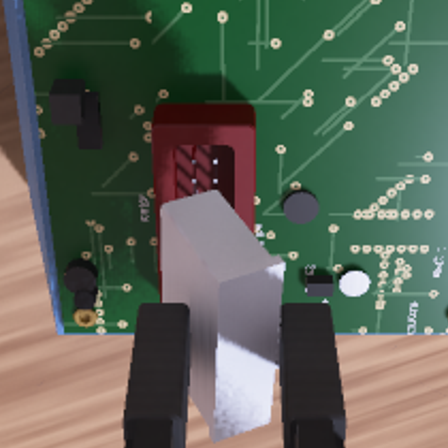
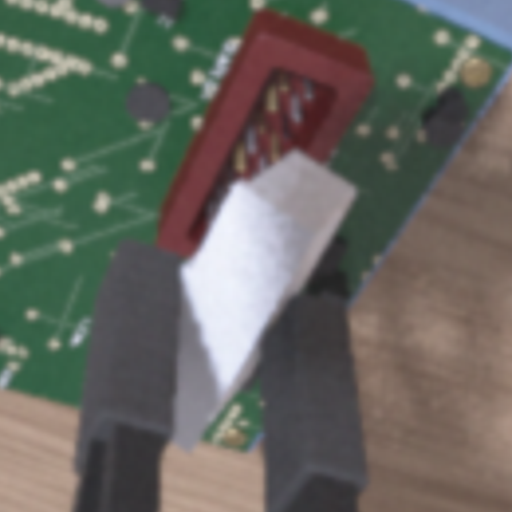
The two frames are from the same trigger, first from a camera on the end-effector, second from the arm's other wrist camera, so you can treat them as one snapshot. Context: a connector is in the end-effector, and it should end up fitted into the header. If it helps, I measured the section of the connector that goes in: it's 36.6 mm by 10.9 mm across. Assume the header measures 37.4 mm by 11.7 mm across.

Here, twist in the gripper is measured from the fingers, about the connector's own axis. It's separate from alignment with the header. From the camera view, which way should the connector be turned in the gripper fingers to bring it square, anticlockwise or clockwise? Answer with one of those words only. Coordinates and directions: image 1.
anticlockwise
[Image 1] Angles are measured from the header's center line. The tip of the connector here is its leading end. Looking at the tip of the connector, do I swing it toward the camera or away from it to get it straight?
Away
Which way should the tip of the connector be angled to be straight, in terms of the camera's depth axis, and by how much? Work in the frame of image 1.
Away from the camera, 7.8°
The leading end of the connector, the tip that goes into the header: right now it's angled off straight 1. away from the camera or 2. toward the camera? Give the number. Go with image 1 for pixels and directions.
2
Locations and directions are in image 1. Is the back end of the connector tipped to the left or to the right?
right
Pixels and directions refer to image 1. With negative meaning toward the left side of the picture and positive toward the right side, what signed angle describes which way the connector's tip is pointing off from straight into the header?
-27.7°
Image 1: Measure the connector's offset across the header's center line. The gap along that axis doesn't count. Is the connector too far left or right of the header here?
left
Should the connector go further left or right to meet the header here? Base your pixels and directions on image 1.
right
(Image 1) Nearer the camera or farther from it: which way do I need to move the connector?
Farther from it.
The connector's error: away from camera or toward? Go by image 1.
Toward the camera.
